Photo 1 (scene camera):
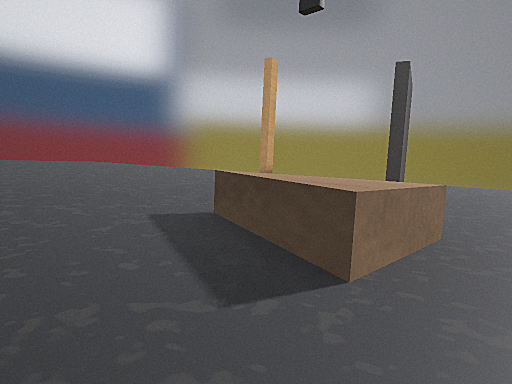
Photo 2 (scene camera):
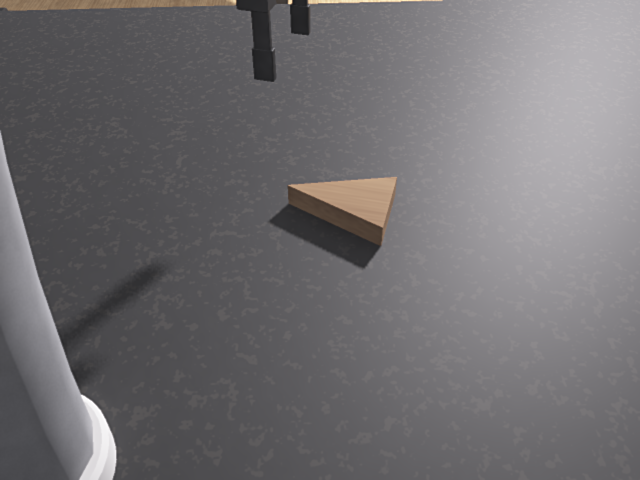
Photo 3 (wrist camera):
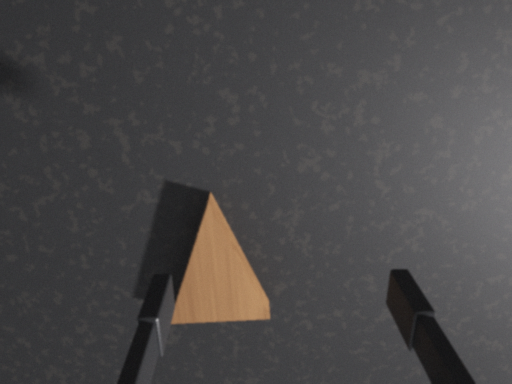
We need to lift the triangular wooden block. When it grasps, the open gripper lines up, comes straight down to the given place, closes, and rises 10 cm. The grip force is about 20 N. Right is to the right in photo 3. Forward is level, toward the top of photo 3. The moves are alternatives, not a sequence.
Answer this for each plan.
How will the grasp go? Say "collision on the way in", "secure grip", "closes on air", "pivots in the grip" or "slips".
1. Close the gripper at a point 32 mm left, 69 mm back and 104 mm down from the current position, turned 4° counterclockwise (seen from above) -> secure grip
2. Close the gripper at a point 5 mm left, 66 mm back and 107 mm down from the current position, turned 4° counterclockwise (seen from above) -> collision on the way in
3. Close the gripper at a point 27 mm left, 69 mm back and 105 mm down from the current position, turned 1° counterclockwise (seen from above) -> secure grip
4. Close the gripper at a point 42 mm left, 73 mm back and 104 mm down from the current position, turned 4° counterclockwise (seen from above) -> secure grip
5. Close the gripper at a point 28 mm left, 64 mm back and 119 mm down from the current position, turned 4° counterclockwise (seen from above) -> collision on the way in
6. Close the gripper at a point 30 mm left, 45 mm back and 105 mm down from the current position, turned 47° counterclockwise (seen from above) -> collision on the way in
